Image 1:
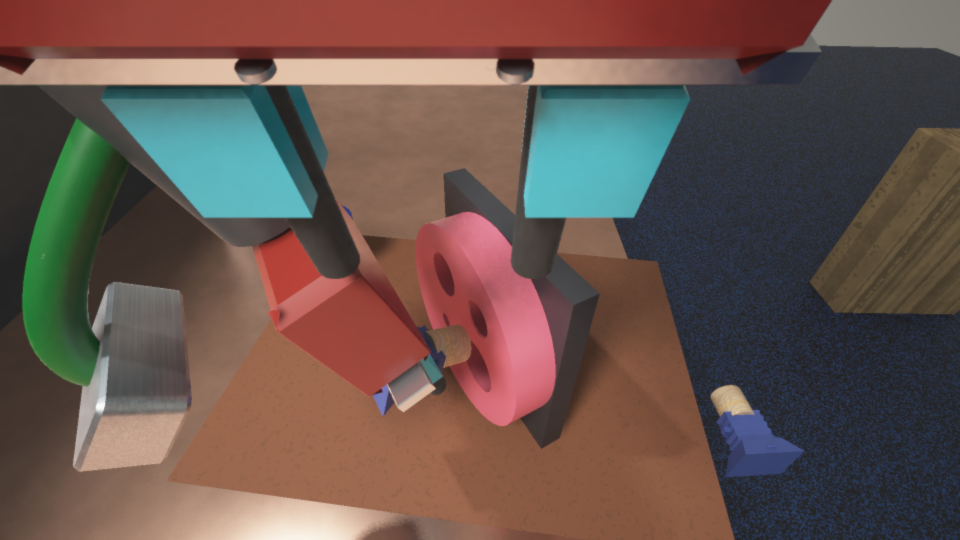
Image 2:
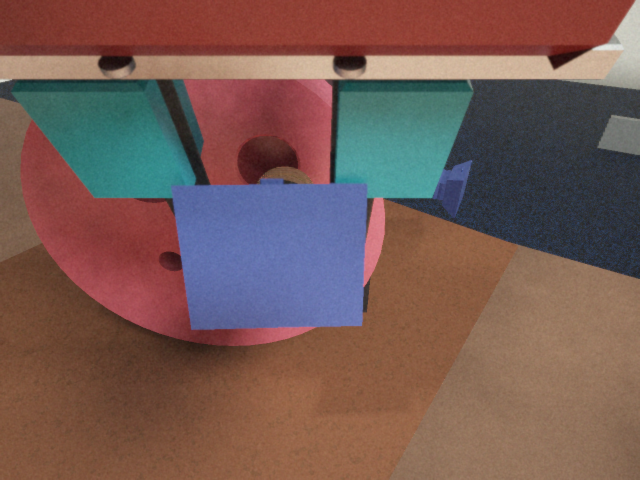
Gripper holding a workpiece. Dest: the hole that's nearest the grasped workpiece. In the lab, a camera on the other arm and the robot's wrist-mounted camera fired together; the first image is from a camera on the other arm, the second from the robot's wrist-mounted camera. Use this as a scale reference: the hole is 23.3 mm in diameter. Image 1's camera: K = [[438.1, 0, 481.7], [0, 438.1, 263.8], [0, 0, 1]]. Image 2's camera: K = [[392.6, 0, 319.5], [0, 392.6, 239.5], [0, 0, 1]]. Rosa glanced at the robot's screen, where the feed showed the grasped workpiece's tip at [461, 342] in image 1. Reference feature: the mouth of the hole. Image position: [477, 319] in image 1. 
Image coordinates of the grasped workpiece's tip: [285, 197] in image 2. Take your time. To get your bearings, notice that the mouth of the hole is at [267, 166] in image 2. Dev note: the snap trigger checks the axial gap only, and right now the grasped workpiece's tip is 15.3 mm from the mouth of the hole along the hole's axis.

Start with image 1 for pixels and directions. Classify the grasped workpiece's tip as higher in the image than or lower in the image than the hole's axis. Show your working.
Tip at [461, 342], hole at [477, 319]
Gap along the axis ≈ 15.3 mm
Pushed straight in, it lands at [483, 333]
Its miss has a component of 14.7 px toward the bottom of the picture
Scale that way ≈ 1.63 px/mm
Offset = 14.7 / 1.63 = 9.0 mm
Final answer: Lower

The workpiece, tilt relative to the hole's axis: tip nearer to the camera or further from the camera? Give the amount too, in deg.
14° further

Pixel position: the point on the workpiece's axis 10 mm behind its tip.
[447, 346]

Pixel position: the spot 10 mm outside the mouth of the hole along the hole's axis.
[462, 325]

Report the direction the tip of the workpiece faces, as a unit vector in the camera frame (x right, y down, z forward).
[0.81, -0.12, 0.57]

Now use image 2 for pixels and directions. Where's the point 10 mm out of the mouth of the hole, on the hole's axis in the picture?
[264, 178]

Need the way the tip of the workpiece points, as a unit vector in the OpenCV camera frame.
[-0.03, -0.36, 0.93]

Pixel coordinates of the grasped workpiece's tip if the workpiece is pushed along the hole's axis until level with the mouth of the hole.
[288, 177]

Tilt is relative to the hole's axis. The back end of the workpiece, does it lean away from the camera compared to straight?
No

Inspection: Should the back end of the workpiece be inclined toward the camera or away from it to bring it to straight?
The back end should be inclined 16° away from the camera.
